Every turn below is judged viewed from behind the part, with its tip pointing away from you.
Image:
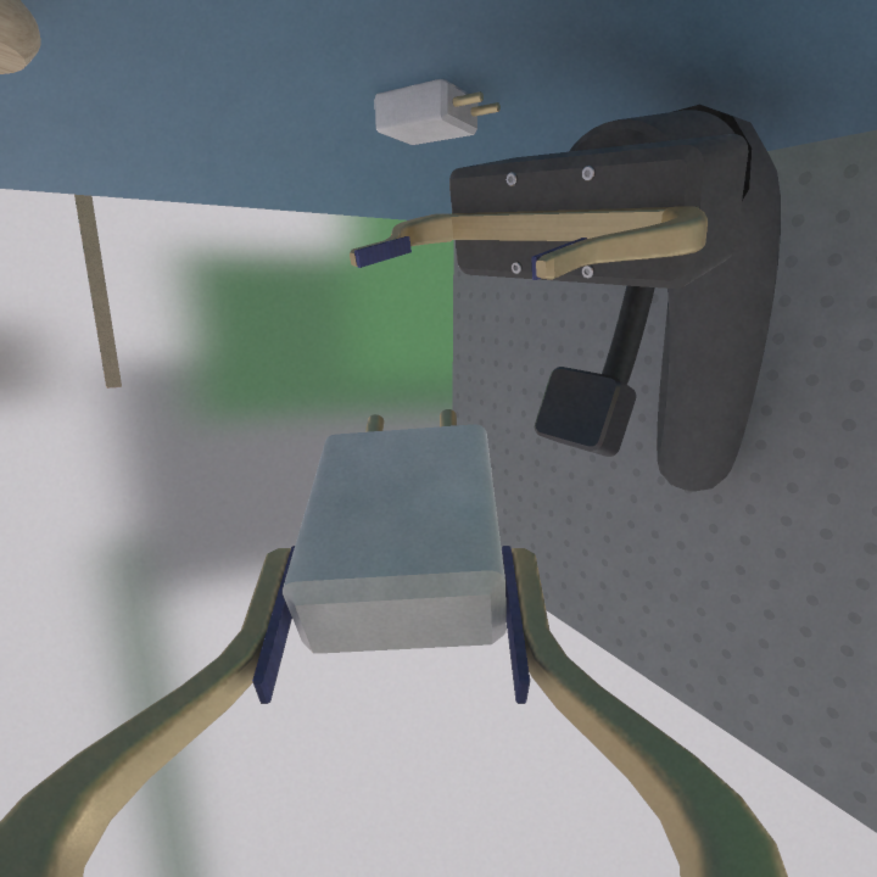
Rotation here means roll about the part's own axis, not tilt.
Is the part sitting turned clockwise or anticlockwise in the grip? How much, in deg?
anticlockwise, 5 degrees

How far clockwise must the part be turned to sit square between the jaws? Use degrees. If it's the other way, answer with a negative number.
+5
